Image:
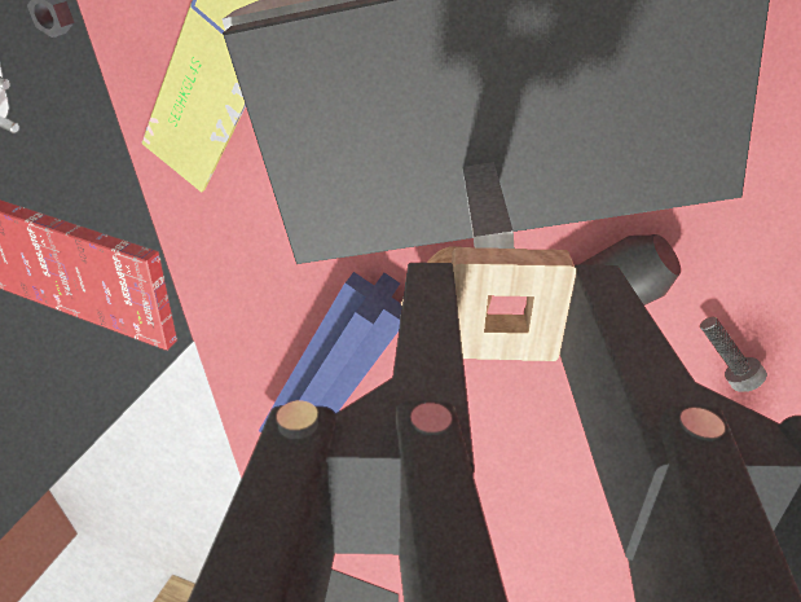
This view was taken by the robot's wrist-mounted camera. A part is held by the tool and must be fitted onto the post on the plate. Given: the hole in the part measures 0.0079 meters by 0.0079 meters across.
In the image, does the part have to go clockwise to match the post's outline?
No.

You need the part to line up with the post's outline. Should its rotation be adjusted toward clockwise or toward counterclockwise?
It should be adjusted toward counterclockwise.

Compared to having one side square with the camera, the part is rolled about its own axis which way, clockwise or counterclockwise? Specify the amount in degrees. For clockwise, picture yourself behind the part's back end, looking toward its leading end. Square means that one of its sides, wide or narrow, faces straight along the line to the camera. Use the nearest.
15.2° clockwise

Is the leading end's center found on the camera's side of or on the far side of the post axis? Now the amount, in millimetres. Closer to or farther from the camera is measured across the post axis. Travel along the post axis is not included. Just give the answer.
4.4 mm to the far side

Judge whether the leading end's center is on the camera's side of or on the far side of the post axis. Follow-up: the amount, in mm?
4.4 mm to the far side

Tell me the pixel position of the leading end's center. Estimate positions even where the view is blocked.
(505, 296)

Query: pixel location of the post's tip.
(495, 250)

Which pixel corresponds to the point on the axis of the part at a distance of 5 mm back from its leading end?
(508, 312)

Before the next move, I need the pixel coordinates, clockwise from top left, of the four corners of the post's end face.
(474, 236), (513, 231), (516, 264), (478, 269)

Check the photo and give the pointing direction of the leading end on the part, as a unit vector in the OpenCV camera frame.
[0.04, -0.57, 0.82]

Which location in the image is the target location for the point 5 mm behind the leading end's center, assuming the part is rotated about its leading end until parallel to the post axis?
(508, 312)

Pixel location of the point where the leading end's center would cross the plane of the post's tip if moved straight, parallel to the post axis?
(499, 270)
